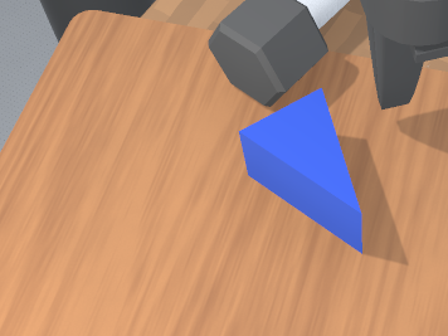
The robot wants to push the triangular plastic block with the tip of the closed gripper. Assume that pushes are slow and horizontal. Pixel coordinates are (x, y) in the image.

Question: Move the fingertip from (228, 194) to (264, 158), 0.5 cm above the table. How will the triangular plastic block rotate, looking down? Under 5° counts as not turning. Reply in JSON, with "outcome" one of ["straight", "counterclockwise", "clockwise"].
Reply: {"outcome": "clockwise"}
